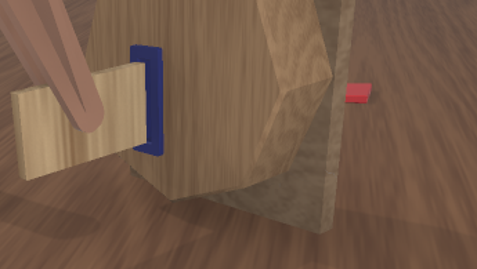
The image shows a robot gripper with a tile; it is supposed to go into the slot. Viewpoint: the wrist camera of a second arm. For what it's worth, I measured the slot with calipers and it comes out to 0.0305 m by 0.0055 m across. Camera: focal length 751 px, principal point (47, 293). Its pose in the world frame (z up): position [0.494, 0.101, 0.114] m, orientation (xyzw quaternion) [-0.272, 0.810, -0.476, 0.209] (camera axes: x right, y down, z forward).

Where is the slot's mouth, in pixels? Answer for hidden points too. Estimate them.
(144, 101)
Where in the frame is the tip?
(141, 102)
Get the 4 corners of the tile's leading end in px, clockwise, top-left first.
(136, 61), (145, 63), (146, 142), (138, 140)
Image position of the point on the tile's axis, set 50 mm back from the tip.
(34, 133)
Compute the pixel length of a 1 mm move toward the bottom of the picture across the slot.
2.7
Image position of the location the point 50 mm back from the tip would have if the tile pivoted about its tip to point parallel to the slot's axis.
(34, 133)
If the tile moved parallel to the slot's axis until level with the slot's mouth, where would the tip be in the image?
(144, 102)
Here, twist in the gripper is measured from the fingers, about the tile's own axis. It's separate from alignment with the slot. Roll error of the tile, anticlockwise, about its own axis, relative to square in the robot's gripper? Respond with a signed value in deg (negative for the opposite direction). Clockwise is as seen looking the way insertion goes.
0.0
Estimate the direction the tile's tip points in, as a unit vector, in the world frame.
[-0.23, -0.97, 0.00]
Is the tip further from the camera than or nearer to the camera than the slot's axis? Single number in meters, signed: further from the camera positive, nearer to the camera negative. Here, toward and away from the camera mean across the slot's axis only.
0.0000
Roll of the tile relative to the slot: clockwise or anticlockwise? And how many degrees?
0.0°
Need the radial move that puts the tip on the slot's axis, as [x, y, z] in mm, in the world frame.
[0.0, 0.0, 0.1]
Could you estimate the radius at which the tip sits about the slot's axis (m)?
0.0001 m
